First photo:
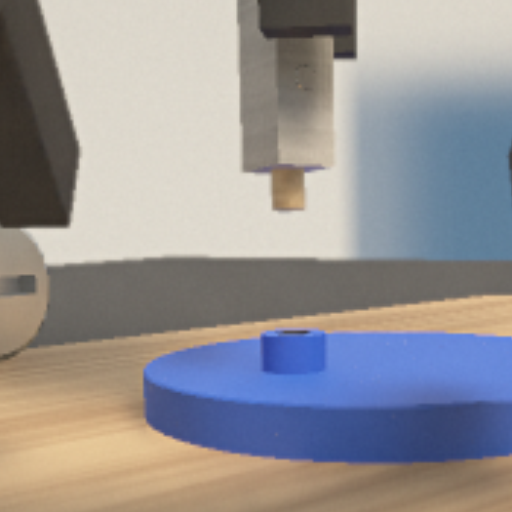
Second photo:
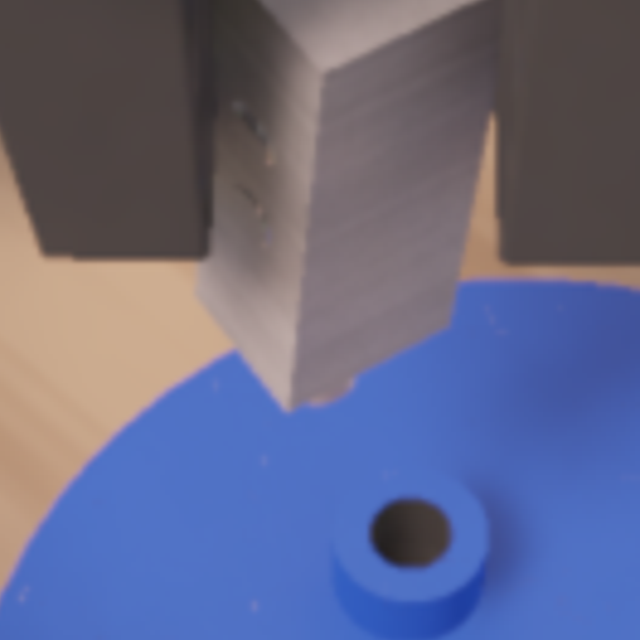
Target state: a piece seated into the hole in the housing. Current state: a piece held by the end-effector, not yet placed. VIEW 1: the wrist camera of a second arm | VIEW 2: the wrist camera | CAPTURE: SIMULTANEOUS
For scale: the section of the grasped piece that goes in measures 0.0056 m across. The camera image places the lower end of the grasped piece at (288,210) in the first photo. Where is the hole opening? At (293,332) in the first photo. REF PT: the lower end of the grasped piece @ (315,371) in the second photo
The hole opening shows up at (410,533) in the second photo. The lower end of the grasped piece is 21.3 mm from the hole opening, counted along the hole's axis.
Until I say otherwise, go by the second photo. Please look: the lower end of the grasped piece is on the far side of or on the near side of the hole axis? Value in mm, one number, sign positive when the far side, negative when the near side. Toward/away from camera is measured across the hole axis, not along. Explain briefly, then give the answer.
The second photo: lower end at (315,371), hole at (410,533)
The first photo: lower end at (288,210), hole at (293,332)
Let g be the gap along the axis, d the offset away from the second photo's camera, and s the offset to the right in the second photo
s ≈ -6.9 mm
In the second photo it looks 10.3 mm out along the axis: 0.51 g + 0.86 d + 0.03 s = 10.3
In the first photo it looks 20.3 mm out along the axis: 0.99 g + 0.01 d + 0.12 s = 20.3
Solving: g = 21.3 mm, d = -0.4 mm
Answer: -0.4
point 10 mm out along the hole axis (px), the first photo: (292,276)
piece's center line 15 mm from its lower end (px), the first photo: (286,116)
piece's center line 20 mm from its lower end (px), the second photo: (338,172)
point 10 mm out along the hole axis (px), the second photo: (414,461)
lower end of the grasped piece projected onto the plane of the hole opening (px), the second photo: (317,535)
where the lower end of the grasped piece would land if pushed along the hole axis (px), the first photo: (291,337)

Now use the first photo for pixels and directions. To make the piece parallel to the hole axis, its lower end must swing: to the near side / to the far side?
far side

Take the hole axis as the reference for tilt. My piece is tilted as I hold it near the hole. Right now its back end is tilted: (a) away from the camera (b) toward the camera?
a

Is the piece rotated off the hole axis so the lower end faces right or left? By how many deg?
0 deg
